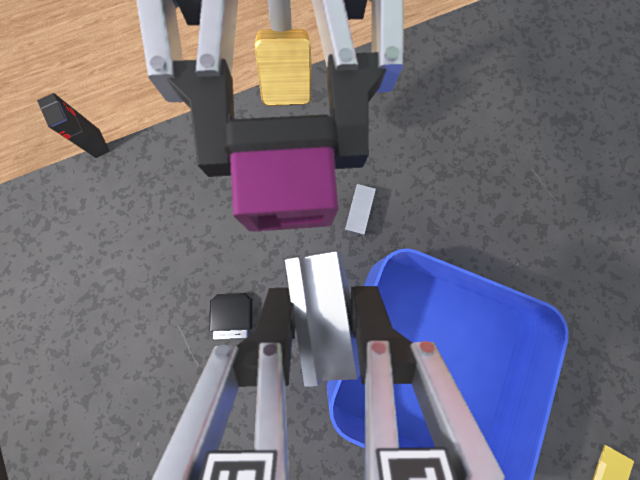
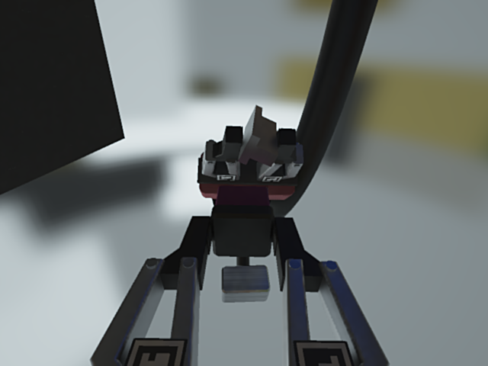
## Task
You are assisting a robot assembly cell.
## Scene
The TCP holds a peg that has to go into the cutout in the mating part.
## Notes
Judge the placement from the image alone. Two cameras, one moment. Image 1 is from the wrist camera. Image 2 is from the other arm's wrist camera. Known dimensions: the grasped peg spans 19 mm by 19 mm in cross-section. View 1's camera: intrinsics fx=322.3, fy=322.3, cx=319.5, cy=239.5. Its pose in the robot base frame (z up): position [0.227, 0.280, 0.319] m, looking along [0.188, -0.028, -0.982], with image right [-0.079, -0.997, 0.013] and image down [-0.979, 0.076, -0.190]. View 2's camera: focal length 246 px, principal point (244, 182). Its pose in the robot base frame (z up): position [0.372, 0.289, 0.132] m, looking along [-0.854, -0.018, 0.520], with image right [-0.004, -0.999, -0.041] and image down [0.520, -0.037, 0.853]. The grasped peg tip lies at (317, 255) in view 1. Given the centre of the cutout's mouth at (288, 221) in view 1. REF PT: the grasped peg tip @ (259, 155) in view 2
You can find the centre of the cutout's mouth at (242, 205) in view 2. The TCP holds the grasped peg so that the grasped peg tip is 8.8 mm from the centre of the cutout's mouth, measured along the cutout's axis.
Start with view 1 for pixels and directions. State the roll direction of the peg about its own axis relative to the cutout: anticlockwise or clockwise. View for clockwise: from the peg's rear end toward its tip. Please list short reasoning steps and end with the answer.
Across its tip, its midline runs from (295, 259) to (339, 251)
Matched to the cutout, that would run from (293, 259) to (340, 252)
So it's rolled about 23° anticlockwise
Answer: Anticlockwise
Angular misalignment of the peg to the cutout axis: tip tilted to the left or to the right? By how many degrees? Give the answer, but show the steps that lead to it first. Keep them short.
Tip at (317, 255)
30 mm back along its center line: (329, 331)
If it were straight, that would be at (323, 332)
The difference has a component of 6.2 px to the right
At about 2.55 px/mm, that's 6.2 / 2.55 = 2.4 mm
Its rear end leans asin(2.4 / 30) = 5° that way, so its tip points to the left
Answer: 5° left
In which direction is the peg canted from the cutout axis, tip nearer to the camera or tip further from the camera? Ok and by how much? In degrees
2° nearer
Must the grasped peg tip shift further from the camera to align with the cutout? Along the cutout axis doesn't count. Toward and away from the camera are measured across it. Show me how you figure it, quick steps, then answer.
View 1: tip at (317, 255), cutout at (288, 221)
View 2: tip at (259, 155), cutout at (242, 205)
Let g be the gap along the axis, d the offset away from view 1's camera, and s the offset to the right in view 1
s ≈ 9.0 mm
In view 1 it looks 14.5 mm out along the axis: 0.98 g + 0.2 d - 0.01 s = 14.5
In view 2 it looks 28.6 mm out along the axis: 0.64 g + 0.77 d = 28.6
Solving: g = 8.8 mm, d = 29.8 mm
Answer: No
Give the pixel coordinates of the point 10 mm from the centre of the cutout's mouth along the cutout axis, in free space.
(290, 253)
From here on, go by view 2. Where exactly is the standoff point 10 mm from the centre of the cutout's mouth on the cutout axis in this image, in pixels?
(242, 195)
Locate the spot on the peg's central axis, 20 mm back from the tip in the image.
(260, 139)
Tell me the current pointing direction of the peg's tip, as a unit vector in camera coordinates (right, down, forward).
[-0.09, 0.60, -0.80]
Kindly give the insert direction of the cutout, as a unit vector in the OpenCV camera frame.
[-0.01, 0.57, -0.82]
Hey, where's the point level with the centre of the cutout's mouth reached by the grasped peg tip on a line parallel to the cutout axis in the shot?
(260, 162)
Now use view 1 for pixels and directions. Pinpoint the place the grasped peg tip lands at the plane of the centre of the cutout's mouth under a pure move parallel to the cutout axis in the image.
(315, 234)
